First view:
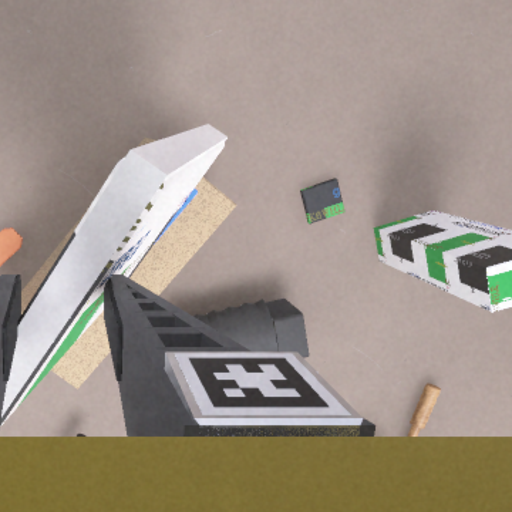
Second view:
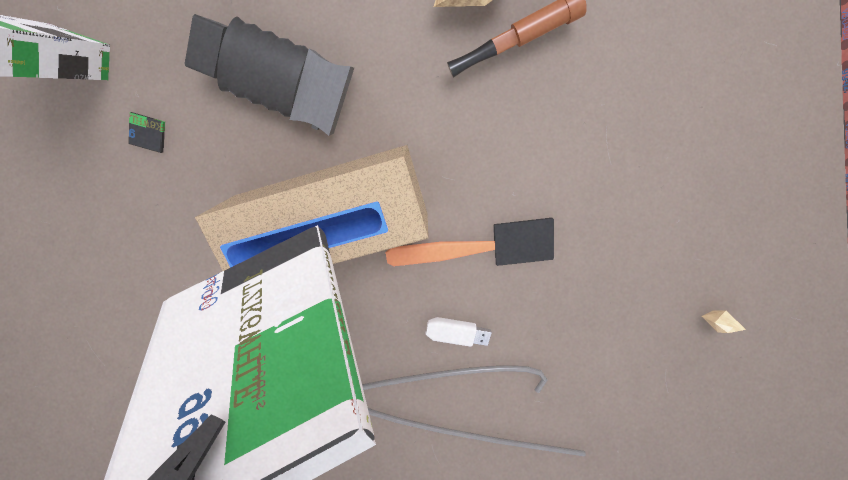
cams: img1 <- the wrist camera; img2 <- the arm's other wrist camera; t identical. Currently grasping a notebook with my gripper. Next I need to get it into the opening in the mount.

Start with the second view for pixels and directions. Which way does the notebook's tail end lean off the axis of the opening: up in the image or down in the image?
down
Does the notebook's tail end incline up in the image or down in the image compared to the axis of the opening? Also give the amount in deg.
11° down
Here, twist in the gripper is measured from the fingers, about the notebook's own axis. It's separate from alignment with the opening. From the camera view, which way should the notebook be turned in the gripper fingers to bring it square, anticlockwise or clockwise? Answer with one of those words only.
anticlockwise
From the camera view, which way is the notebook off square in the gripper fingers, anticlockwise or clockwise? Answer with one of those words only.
clockwise
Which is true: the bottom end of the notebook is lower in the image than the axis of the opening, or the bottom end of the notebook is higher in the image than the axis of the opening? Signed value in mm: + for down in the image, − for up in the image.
10
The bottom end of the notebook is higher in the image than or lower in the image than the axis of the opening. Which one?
lower
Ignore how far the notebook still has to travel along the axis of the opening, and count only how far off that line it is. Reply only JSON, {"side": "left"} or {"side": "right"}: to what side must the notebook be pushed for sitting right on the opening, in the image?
{"side": "right"}
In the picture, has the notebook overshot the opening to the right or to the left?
It has overshot to the left.
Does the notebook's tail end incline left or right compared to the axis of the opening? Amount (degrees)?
19° right
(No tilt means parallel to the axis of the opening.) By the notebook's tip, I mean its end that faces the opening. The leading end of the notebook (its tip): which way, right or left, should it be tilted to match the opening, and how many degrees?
Right, 19°
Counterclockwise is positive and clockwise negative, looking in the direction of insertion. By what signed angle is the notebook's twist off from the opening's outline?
+6°
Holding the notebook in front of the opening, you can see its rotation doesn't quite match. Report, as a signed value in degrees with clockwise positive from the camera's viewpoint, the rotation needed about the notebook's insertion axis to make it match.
+6 degrees
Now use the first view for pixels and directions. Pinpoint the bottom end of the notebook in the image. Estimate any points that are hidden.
(157, 216)
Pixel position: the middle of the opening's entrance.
(119, 257)
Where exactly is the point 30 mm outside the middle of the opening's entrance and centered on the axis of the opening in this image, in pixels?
(126, 275)
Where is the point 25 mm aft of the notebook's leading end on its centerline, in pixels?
(143, 229)
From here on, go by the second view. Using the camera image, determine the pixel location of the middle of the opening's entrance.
(303, 239)
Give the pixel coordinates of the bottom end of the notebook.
(248, 268)
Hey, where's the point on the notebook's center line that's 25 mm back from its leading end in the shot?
(246, 299)
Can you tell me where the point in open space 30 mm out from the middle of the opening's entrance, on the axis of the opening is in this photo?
(285, 261)
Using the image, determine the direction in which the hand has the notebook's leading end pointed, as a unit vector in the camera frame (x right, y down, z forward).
[-0.32, -0.51, 0.80]
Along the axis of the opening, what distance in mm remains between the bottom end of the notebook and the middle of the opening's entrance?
17 mm
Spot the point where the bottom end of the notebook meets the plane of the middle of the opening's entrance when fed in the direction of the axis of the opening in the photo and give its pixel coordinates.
(261, 255)
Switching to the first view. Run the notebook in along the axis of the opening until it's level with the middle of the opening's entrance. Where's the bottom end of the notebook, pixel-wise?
(151, 210)
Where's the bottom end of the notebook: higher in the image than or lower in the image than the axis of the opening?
higher
